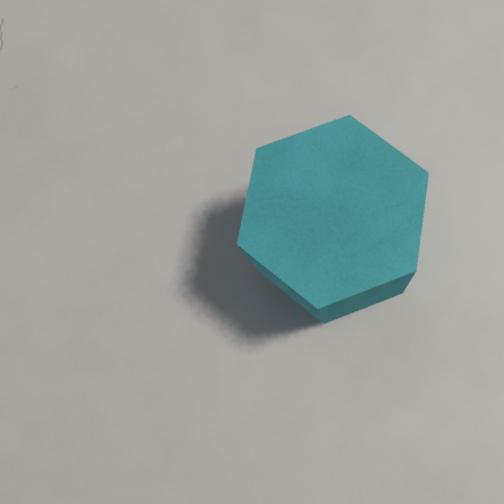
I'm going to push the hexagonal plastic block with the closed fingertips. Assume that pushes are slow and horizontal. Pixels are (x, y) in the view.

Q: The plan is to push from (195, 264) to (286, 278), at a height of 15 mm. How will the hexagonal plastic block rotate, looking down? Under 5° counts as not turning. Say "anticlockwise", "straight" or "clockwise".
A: anticlockwise
